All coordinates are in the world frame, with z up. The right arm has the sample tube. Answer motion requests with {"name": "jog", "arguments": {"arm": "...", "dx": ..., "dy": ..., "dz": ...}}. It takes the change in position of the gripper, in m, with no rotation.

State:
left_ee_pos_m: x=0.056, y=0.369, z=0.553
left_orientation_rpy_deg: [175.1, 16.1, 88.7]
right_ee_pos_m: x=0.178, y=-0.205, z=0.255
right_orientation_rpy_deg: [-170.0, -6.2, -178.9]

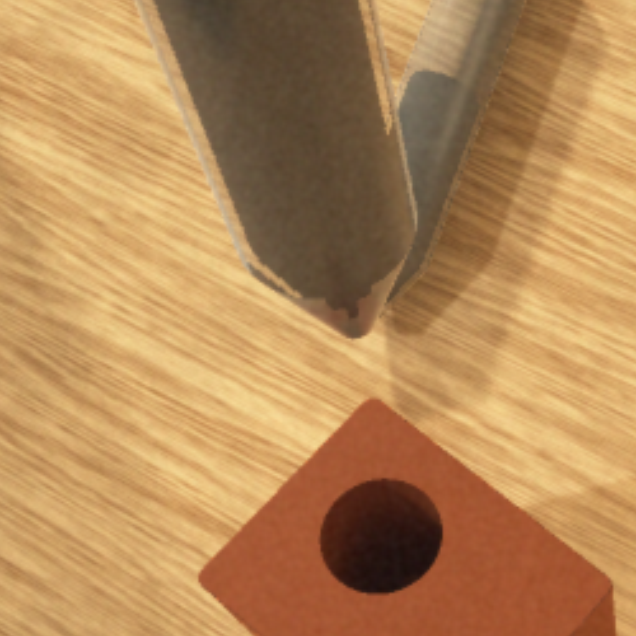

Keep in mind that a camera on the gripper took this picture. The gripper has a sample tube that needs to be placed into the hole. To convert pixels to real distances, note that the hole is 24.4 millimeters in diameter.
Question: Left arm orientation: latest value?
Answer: [175.1, 16.1, 88.7]
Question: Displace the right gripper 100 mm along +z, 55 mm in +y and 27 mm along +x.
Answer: {"name": "jog", "arguments": {"arm": "right", "dx": 0.027, "dy": 0.055, "dz": 0.100}}
